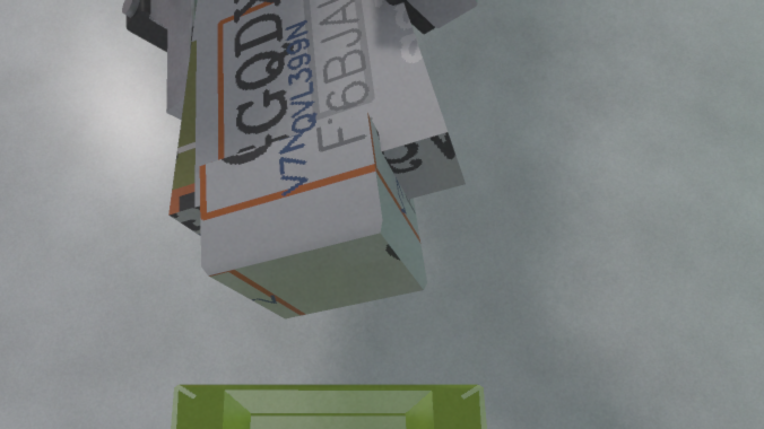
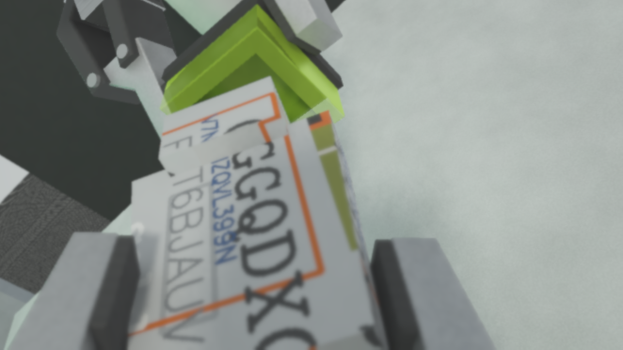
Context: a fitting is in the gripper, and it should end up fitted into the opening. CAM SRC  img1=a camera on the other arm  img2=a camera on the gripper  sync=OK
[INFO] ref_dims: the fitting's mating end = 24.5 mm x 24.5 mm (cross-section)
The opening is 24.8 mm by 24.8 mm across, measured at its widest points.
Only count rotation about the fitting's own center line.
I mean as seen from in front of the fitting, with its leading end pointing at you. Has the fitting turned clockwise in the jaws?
Yes

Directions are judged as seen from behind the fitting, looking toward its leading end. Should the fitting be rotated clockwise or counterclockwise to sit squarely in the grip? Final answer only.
Clockwise

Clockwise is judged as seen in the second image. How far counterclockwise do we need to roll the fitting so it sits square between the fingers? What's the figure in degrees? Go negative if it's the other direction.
-22
